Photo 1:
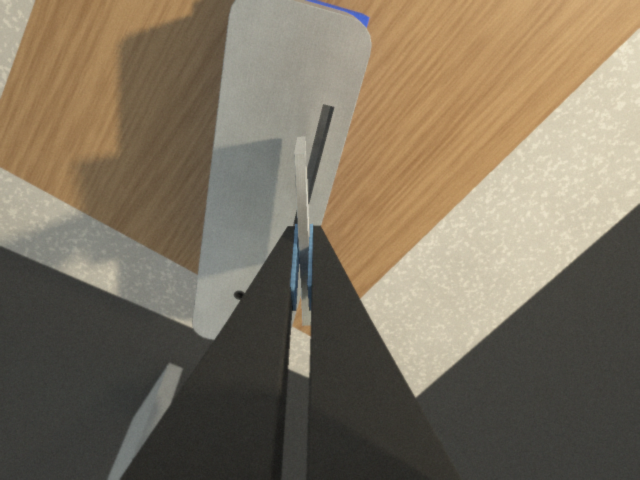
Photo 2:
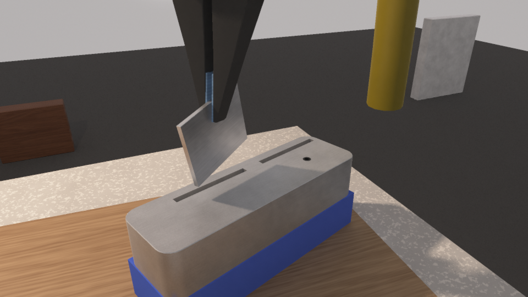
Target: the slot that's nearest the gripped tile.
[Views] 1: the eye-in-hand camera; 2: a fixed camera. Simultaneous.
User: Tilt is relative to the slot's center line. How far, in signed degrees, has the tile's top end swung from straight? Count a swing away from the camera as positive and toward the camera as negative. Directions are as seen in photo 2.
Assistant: -8°

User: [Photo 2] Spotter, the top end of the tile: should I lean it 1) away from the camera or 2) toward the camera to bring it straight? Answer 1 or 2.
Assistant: 1

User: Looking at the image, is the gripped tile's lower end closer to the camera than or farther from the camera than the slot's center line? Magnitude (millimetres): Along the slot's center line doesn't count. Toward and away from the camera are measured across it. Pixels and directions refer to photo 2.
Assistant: Farther, 5.6 mm

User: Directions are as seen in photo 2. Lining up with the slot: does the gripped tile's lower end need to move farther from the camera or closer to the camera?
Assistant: Closer

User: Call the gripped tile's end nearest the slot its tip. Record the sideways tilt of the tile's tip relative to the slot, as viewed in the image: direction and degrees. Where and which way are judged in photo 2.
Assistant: Right, 8°

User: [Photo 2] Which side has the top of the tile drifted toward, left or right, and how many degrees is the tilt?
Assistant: Left, 8°

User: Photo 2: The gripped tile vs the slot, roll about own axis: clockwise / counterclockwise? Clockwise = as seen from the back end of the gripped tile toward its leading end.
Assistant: Counterclockwise

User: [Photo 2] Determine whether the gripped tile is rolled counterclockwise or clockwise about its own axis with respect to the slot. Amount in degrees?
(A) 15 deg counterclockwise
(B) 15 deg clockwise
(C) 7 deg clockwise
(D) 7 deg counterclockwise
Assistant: A
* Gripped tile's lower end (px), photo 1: (304, 207)
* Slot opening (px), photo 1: (311, 172)
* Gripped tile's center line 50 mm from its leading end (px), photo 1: (303, 246)
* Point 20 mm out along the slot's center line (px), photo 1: (311, 190)
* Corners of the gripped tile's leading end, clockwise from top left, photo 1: (297, 136), (305, 136), (310, 270), (303, 270)
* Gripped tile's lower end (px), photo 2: (222, 160)
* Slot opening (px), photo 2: (212, 184)
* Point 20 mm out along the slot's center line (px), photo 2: (210, 160)
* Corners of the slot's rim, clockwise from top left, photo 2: (172, 199), (242, 168), (247, 170), (176, 202)
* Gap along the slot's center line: 16.4 mm
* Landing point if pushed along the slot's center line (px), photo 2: (223, 179)
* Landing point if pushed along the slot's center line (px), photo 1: (305, 192)
